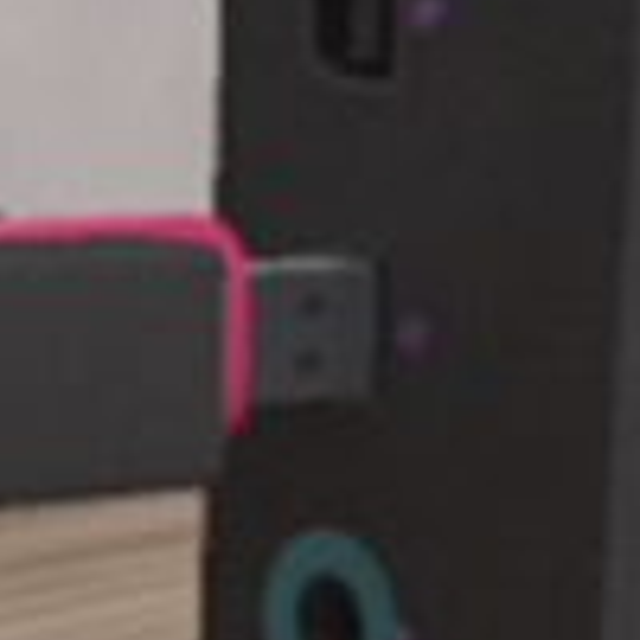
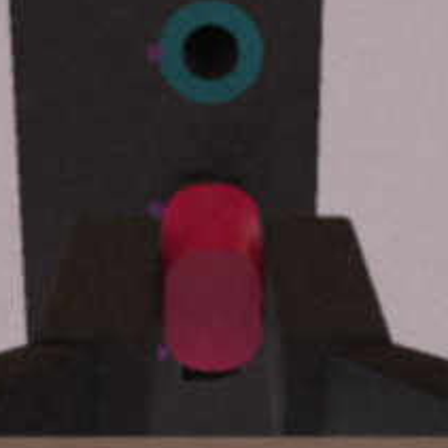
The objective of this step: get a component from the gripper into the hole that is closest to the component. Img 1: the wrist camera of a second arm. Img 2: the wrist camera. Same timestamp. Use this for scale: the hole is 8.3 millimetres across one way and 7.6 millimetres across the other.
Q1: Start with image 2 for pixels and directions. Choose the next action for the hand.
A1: It's lined up and straight, so push it straight in.
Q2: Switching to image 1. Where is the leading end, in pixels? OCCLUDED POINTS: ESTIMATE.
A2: (340, 323)
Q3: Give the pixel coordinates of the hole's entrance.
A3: (342, 323)
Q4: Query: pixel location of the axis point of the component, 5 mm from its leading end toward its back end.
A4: (280, 326)
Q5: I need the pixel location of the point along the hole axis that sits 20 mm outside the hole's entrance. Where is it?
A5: (92, 338)
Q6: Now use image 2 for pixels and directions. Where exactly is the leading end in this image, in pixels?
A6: (210, 208)
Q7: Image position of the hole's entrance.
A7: (210, 208)
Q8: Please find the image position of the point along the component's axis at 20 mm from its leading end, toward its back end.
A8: (212, 270)
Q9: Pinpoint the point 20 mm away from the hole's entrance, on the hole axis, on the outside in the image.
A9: (210, 270)
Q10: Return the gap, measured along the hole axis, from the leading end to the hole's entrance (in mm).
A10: 0 mm
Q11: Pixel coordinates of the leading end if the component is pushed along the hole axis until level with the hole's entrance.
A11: (210, 208)
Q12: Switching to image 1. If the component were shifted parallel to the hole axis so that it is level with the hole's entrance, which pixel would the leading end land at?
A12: (342, 322)
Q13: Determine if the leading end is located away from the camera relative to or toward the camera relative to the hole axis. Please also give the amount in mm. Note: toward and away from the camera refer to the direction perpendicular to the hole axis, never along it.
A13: 0 mm
